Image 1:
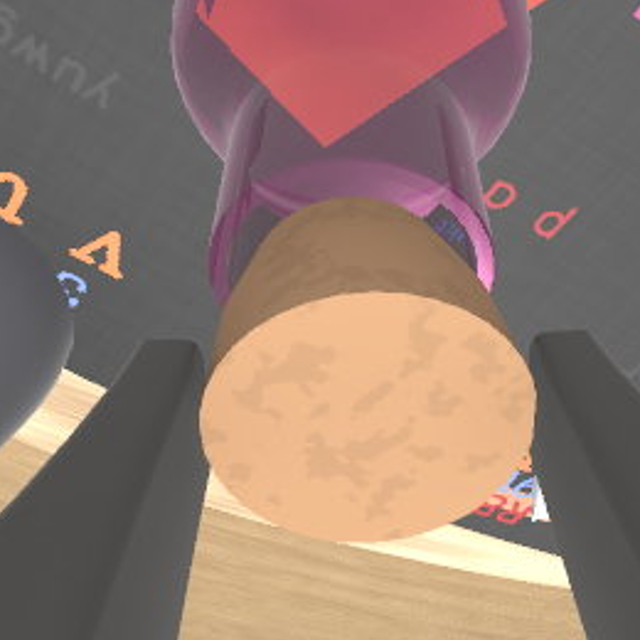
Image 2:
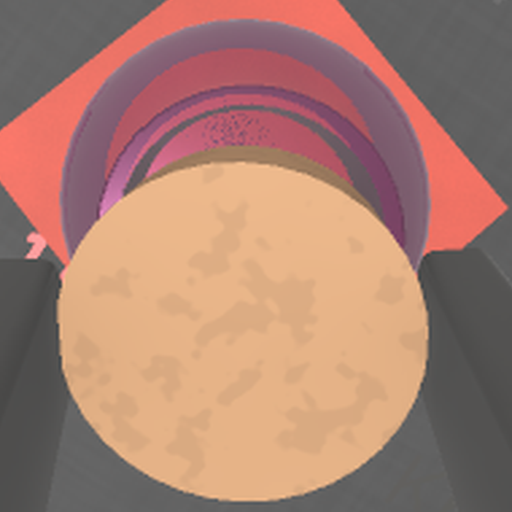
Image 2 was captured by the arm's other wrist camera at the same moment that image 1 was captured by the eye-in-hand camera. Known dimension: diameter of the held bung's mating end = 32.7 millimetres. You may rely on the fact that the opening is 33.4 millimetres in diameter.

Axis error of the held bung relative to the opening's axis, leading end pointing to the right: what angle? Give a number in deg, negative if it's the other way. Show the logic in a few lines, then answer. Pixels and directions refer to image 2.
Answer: Leading end at [251, 257]
20 mm back along its center line: [244, 313]
If it were straight, that would be at [255, 281]
The difference has a component of 10.7 px to the left
At about 10.05 px/mm, that's 10.7 / 10.05 = 1.1 mm
Its rear end leans asin(1.1 / 20) = 3° that way, so its leading end points to the right
Answer: 3

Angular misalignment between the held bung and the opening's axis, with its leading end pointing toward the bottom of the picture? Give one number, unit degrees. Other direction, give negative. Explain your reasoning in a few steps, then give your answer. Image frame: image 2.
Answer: Leading end at [251, 257]
20 mm back along its center line: [244, 313]
If it were straight, that would be at [255, 281]
The difference has a component of 32.5 px toward the bottom of the picture
At about 9.7 px/mm, that's 32.5 / 9.7 = 3.4 mm
Its rear end leans asin(3.4 / 20) = 10° that way, so its leading end points toward the top of the picture
Answer: -10

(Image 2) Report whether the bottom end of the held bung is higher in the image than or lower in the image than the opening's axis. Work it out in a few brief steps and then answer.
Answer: Leading end at [251, 257], opening at [250, 239]
Gap along the axis ≈ 3.9 mm
Pushed straight in, it lands at [251, 254]
Its miss has a component of 15.1 px toward the bottom of the picture
Scale that way ≈ 7.99 px/mm
Offset = 15.1 / 7.99 = 1.9 mm
Answer: Lower
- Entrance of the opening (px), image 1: [352, 277]
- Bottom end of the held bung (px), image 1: [351, 286]
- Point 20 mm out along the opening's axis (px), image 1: [354, 390]
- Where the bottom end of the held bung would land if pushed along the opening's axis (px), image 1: [351, 267]
